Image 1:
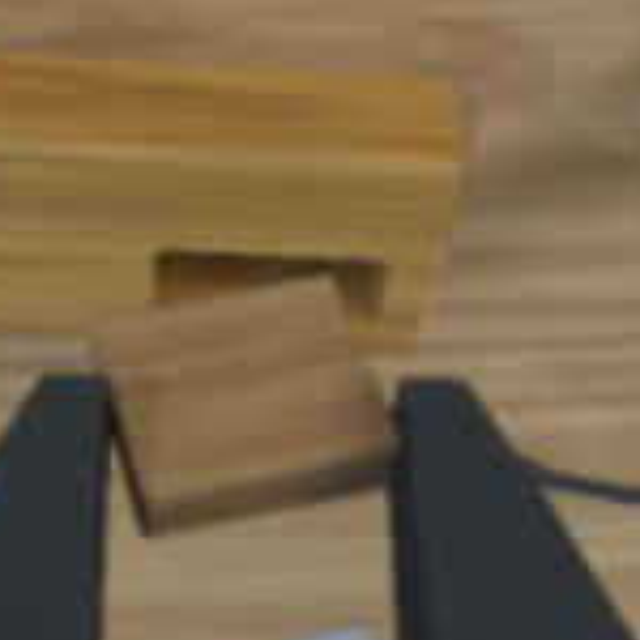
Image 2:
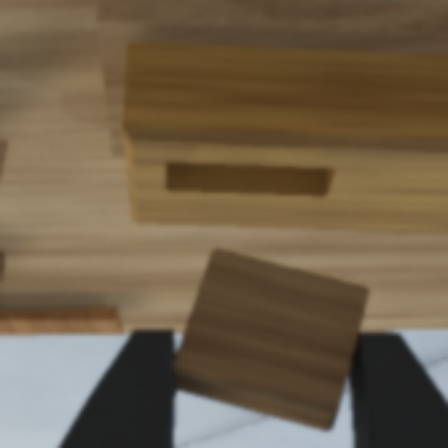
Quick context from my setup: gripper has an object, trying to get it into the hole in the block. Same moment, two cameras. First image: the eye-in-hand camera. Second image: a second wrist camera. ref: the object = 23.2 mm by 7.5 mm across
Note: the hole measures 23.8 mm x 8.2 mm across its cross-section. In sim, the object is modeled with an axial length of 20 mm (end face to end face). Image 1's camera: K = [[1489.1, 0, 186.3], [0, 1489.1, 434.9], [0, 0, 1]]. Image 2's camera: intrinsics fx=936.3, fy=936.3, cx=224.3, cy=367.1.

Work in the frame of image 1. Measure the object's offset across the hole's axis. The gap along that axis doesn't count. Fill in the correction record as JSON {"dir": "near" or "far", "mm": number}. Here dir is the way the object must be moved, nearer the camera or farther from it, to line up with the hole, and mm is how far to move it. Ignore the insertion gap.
{"dir": "far", "mm": 7.0}
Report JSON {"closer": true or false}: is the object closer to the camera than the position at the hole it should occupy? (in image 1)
{"closer": true}
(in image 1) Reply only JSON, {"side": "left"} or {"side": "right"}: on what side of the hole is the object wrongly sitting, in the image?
{"side": "left"}
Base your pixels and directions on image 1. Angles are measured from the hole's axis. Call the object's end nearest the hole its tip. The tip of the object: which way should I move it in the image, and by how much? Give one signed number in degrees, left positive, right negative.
-15°
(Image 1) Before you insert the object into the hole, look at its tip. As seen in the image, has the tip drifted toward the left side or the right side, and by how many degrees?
The left side, 15 degrees
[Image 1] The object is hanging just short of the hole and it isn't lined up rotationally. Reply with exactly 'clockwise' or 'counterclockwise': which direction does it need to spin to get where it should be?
clockwise
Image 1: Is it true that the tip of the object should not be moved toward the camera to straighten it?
Yes
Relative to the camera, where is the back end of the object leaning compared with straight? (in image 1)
Away from the camera
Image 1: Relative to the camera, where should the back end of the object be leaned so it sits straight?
Toward the camera
